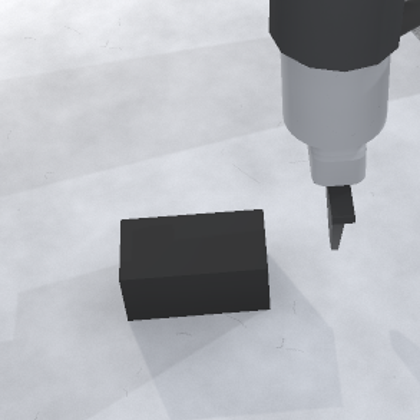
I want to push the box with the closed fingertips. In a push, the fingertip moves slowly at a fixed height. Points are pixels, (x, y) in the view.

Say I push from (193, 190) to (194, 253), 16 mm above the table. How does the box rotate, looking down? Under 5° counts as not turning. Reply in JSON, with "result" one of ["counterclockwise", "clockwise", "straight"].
{"result": "straight"}
